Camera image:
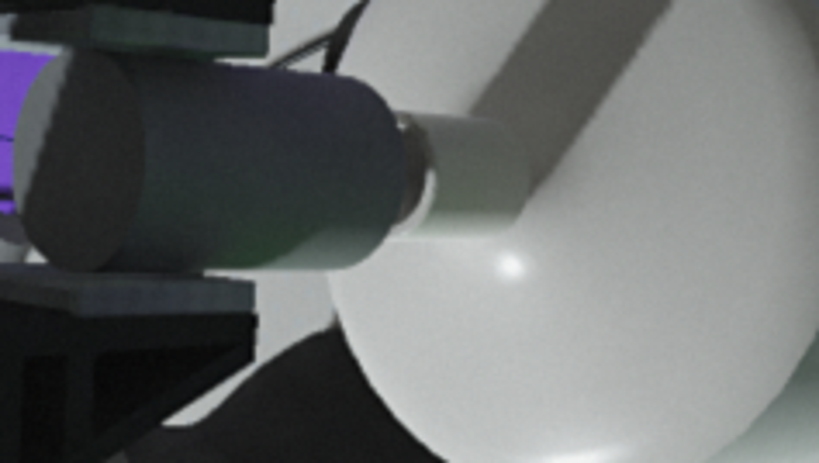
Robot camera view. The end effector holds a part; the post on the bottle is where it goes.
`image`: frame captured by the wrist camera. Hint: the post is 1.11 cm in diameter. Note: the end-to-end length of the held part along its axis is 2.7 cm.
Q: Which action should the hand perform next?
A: It's lined up and straight, so push it straight on.

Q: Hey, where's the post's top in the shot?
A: (386, 174)

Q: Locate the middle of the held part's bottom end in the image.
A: (335, 173)

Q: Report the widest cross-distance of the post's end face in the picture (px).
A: 130 px

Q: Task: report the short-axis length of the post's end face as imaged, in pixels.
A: 96 px

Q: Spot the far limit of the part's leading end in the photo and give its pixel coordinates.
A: (268, 169)

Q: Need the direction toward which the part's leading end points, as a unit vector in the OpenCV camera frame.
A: [0.76, -0.01, 0.65]

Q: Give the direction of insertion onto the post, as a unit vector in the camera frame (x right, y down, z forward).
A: [0.76, -0.01, 0.65]

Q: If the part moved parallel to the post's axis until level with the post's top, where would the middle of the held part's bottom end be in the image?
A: (384, 175)

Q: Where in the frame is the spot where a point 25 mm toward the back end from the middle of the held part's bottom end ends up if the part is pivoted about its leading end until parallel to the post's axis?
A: (93, 160)
